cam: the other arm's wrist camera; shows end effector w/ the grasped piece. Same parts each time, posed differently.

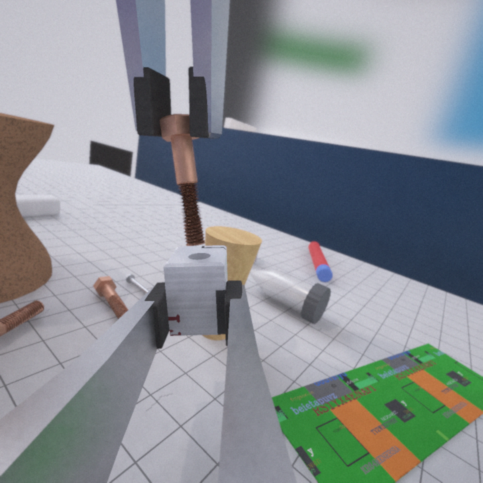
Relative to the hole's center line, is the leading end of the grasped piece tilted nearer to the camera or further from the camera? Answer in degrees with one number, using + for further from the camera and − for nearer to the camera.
-7
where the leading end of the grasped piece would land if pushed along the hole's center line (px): (196, 254)
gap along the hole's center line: 0.0043 m

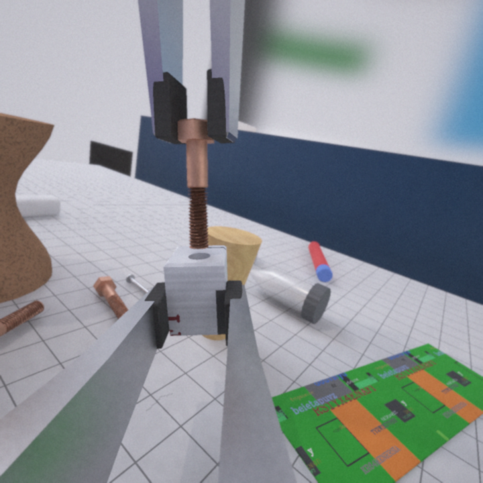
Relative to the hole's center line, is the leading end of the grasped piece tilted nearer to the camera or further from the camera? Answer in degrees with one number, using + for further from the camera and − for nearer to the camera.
-4
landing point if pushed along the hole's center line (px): (199, 253)
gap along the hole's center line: 0.0026 m

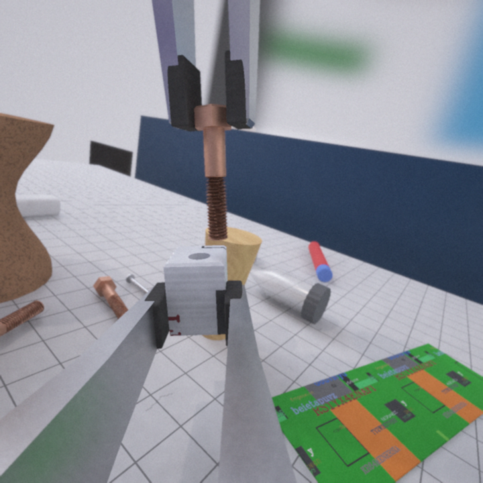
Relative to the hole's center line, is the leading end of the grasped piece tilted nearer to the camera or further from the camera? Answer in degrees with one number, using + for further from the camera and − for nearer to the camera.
-1
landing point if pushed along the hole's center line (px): (218, 254)
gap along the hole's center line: 0.0065 m
